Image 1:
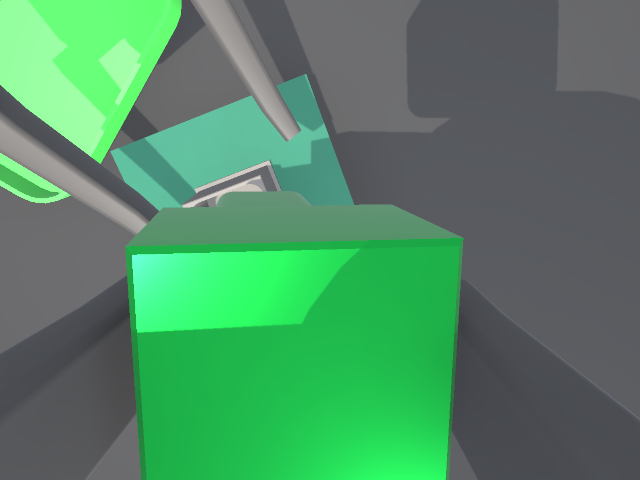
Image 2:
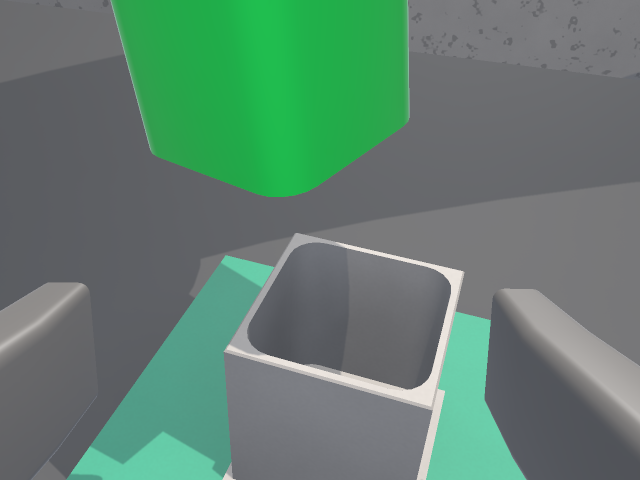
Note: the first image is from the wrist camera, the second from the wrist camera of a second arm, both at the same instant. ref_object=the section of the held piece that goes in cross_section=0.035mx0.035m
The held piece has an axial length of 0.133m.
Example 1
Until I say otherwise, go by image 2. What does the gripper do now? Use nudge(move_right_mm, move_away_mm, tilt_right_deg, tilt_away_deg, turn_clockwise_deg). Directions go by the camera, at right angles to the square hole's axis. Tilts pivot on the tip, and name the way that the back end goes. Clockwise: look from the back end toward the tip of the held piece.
nudge(15.2, -4.5, 8, -2, -21)
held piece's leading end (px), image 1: [262, 235]
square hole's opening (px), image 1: [237, 229]
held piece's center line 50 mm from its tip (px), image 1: [270, 266]
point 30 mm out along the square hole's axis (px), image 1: [227, 245]
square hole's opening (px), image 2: [353, 307]
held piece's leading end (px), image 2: [280, 130]
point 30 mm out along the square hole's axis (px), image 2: [366, 179]
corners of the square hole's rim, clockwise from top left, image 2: [299, 237], [455, 273], [425, 398], [235, 346]
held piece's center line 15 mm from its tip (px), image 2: [268, 43]
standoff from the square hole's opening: 36 mm
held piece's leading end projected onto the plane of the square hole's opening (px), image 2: [279, 288]
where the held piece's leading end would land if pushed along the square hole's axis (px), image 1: [269, 217]

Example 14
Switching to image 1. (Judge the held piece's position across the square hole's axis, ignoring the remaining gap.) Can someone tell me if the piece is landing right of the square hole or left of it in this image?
It's landing right of it.

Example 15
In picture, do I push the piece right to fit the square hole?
No
